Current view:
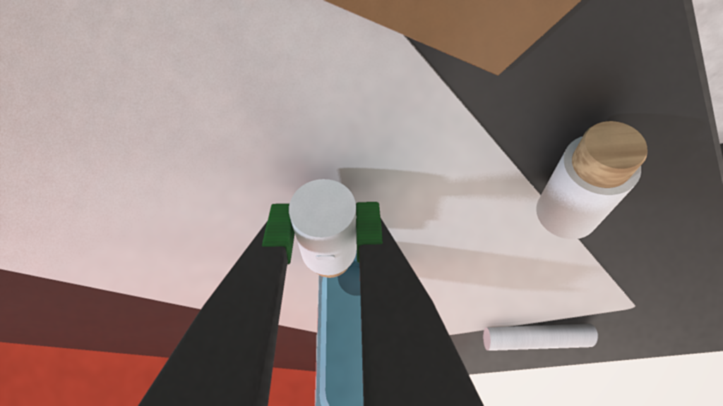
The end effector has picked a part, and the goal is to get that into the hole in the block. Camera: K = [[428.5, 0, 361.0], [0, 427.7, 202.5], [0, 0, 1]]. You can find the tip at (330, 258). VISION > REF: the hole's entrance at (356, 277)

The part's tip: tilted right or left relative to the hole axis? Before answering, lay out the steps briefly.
Tip at (330, 258)
30 mm back along its center line: (325, 229)
If it were straight, that would be at (337, 232)
The difference has a component of 11.8 px left
At about 2.56 px/mm, that's 11.8 / 2.56 = 4.6 mm
Its rear end leans asin(4.6 / 30) = 9° that way, so its tip points right
So: right
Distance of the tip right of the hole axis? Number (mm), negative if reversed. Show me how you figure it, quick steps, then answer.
Tip at (330, 258), hole at (356, 277)
Gap along the axis ≈ 23.7 mm
Pushed straight in, it lands at (326, 275)
Its miss has a component of 29.1 px left
Scale that way ≈ 1.99 px/mm
Offset = 29.1 / 1.99 = 14.6 mm
So: -14.6
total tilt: 9°
